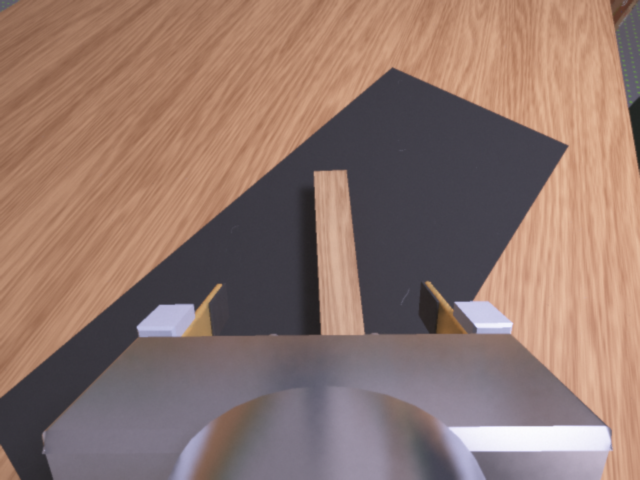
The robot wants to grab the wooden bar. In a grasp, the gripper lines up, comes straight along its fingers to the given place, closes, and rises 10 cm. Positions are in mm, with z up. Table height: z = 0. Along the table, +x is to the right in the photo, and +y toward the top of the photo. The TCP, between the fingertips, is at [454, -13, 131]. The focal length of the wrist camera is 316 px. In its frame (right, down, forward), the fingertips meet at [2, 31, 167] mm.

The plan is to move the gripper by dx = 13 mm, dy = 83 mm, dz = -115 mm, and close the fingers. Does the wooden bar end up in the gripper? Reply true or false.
true

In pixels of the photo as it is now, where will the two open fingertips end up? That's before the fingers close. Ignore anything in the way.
[285, 256] and [388, 255]

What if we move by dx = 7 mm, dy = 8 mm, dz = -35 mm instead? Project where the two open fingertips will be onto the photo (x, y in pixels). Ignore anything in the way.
[255, 305] and [414, 304]

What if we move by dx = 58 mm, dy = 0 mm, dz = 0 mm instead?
[337, 299] and [530, 297]
